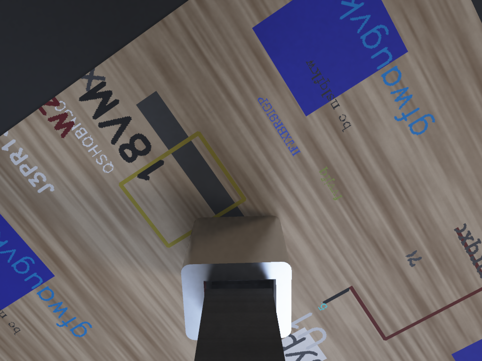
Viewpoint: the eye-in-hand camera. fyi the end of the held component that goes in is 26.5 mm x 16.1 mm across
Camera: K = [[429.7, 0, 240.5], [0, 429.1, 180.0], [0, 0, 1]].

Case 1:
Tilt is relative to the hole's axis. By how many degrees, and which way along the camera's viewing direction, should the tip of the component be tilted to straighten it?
5° toward the camera

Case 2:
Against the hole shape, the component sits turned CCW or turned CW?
CW

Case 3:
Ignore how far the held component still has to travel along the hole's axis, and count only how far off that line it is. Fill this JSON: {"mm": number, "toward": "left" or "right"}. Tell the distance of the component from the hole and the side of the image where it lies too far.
{"mm": 0.6, "toward": "left"}

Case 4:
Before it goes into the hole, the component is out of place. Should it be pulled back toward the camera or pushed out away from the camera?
Pulled back

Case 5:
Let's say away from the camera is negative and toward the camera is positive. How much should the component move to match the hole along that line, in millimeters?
+0.8 mm

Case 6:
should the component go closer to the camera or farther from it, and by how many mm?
closer to the camera, 0.8 mm
